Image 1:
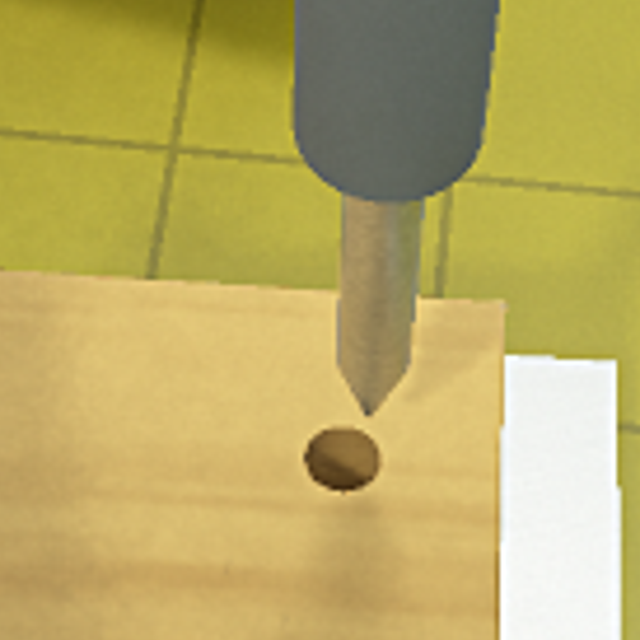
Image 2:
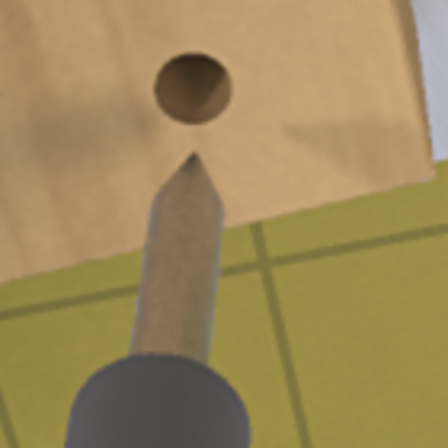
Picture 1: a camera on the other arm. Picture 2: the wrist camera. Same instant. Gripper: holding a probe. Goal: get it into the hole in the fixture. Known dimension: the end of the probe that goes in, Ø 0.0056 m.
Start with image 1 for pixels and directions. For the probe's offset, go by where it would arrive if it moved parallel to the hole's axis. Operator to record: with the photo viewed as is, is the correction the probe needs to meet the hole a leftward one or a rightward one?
Leftward

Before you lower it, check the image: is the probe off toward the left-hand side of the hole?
No

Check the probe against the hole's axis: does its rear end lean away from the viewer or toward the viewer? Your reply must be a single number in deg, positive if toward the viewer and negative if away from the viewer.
+3

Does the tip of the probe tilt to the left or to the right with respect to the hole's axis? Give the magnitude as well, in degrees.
Right, 1°

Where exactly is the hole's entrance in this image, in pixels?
[342, 458]

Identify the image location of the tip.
[369, 412]

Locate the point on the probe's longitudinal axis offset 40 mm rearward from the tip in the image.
[390, 95]

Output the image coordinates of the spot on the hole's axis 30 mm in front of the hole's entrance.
[359, 229]

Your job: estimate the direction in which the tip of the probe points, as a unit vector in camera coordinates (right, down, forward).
[0.00, 0.50, 0.87]

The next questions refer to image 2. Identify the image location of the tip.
[194, 157]

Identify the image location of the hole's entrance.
[193, 89]

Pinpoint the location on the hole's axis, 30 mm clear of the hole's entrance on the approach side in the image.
[192, 291]

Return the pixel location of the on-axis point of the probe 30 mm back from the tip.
[166, 373]

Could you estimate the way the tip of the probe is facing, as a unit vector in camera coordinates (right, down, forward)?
[0.07, -0.68, 0.73]

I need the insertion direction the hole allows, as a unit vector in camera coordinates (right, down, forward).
[0.01, -0.68, 0.73]

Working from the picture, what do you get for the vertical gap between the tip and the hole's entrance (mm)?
7.5 mm

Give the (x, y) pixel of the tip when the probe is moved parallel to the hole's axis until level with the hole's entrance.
[194, 110]

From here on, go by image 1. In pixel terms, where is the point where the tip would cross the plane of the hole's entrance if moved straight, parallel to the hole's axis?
[364, 464]

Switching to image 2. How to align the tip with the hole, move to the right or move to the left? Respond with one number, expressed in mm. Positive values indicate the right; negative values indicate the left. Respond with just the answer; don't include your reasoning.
-0.1
